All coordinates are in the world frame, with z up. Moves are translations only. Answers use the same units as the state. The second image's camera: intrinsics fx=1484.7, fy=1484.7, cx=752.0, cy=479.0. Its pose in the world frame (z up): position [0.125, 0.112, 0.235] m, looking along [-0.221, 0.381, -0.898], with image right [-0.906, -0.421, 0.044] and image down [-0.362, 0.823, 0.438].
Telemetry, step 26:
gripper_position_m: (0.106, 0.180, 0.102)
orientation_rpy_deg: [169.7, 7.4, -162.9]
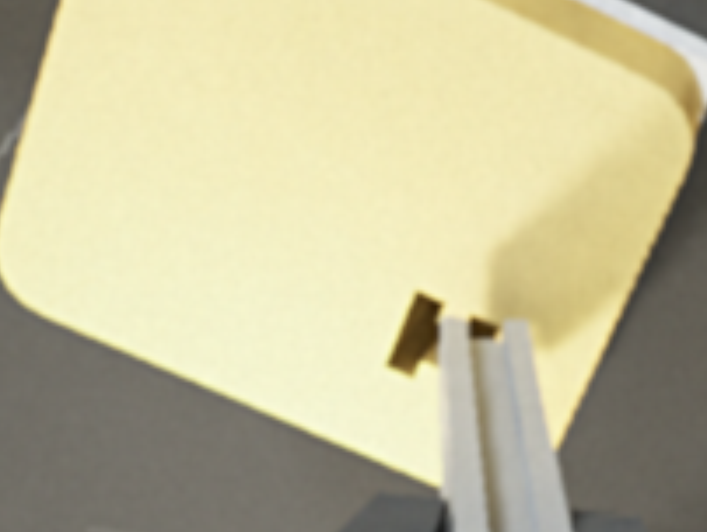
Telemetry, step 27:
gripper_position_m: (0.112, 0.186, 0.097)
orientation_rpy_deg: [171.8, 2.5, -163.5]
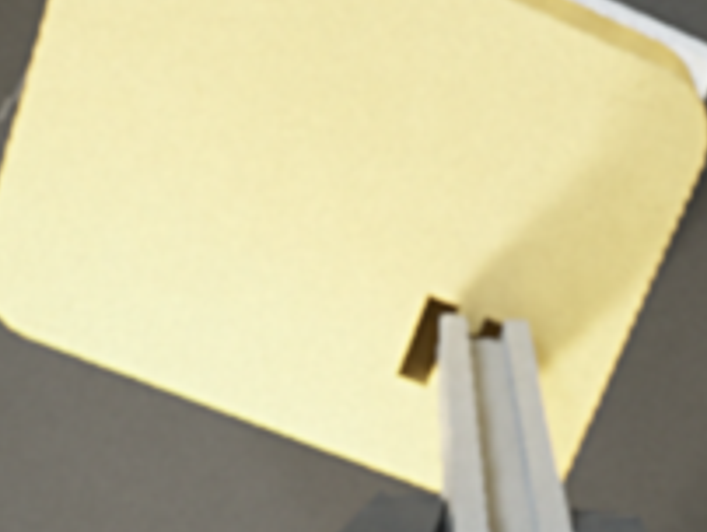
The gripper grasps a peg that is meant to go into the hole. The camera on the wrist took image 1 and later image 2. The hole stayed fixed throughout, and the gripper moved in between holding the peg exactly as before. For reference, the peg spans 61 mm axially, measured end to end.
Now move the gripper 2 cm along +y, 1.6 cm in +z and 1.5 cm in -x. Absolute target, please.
(0.097, 0.206, 0.113)
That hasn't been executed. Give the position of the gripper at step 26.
(0.106, 0.180, 0.102)
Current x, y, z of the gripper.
(0.112, 0.186, 0.097)
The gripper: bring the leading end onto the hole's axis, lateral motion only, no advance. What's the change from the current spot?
(0.003, 0.001, 0.000)
